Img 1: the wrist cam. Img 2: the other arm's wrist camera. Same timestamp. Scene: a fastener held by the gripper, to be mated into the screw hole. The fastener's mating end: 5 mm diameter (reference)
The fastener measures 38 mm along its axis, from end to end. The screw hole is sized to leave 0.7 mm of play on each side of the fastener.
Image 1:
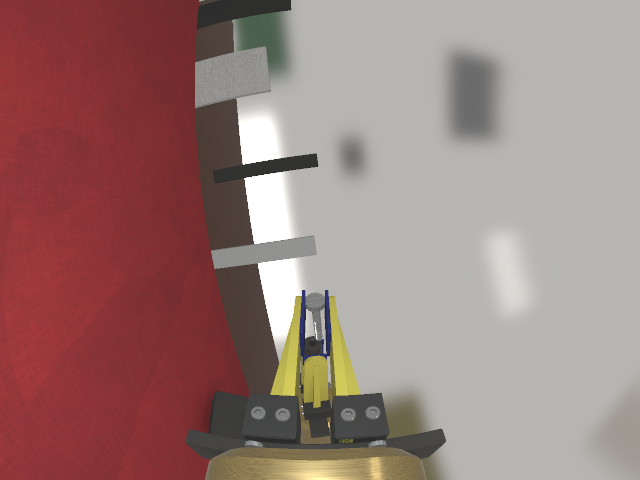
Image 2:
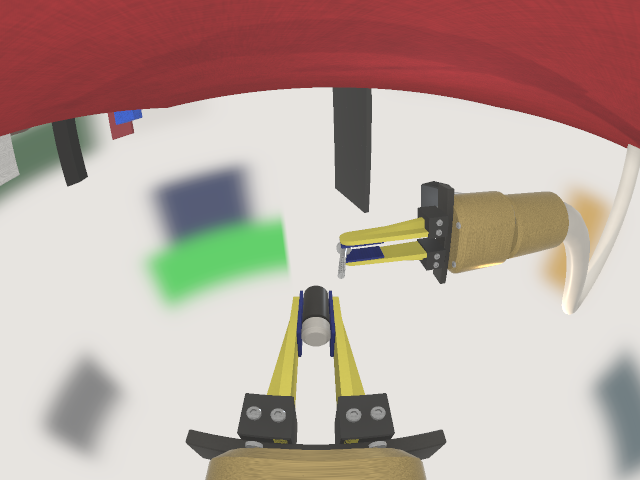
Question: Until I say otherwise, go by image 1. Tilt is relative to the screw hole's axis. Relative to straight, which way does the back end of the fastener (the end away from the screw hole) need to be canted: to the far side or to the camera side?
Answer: Far side
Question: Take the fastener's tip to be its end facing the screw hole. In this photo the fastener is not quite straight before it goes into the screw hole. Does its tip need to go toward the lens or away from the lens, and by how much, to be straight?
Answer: Toward the lens, 9°
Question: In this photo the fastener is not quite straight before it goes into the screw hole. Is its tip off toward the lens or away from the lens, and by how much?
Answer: Away from the lens, 9°
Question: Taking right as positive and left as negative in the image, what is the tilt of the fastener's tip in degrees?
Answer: 4°
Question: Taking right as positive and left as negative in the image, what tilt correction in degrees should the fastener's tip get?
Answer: -4°
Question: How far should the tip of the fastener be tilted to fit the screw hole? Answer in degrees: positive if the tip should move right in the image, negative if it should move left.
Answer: -4°
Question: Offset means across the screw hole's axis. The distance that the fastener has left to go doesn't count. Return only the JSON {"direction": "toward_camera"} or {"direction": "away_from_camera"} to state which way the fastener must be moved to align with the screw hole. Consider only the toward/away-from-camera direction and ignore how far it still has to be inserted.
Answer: {"direction": "away_from_camera"}
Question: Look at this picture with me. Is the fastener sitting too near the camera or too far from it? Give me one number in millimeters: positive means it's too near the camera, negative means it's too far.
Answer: +17 mm
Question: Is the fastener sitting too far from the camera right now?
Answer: No
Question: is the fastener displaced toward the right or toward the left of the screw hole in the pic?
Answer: toward the right
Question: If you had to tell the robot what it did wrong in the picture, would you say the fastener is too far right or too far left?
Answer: I'd say it's too far right.
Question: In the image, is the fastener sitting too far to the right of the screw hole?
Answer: Yes
